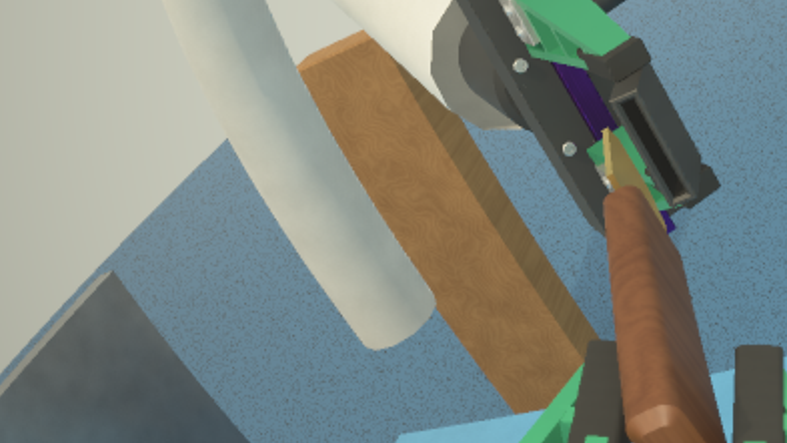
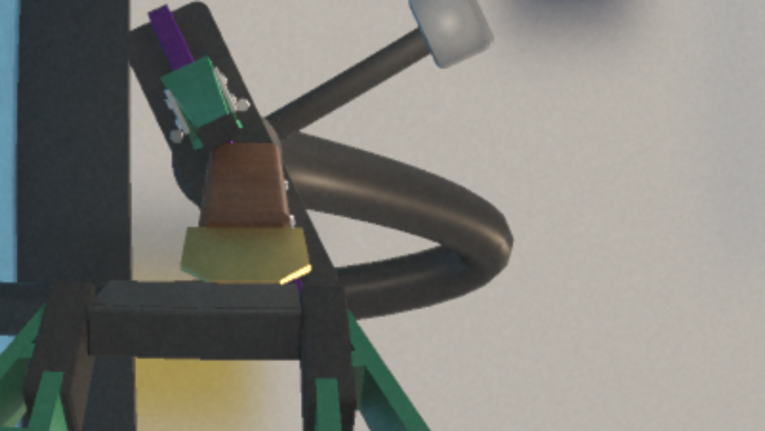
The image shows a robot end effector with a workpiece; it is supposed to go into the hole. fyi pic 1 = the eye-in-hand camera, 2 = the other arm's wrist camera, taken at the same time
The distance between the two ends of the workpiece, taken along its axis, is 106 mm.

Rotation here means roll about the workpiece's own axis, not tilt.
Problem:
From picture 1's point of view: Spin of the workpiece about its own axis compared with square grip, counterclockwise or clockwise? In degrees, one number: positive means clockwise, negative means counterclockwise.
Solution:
-26.6

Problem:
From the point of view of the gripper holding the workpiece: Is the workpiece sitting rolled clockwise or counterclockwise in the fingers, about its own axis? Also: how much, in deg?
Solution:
counterclockwise, 26.6 deg

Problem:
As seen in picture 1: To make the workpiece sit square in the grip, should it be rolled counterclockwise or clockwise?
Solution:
clockwise

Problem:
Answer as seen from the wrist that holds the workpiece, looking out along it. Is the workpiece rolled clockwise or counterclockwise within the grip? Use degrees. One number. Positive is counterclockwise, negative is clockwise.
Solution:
+26.6

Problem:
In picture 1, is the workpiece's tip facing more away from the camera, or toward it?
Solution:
away
